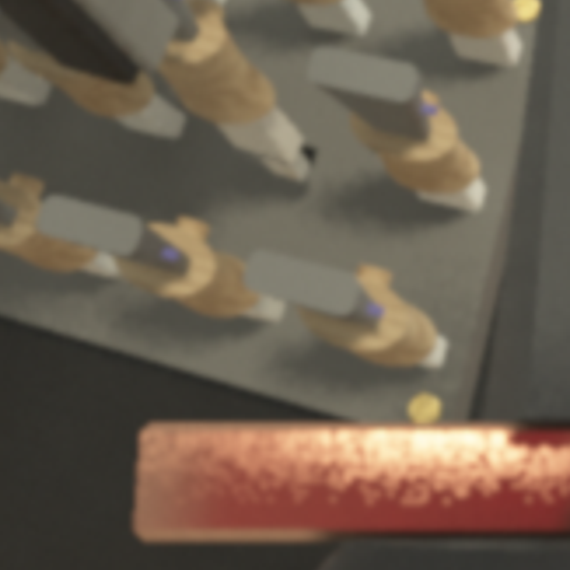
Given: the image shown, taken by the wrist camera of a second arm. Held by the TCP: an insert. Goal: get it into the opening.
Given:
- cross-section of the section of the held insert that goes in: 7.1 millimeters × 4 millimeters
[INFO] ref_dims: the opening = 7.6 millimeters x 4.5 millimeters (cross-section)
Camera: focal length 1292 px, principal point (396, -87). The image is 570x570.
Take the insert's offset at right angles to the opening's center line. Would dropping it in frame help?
No
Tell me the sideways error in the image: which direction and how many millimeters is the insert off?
Right, 3.0 mm
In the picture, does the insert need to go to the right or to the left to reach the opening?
It needs to go to the left.
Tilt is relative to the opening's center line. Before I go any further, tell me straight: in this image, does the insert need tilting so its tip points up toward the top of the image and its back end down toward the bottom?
Yes
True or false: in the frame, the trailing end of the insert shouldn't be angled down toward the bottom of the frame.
False
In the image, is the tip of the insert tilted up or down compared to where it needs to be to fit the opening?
down
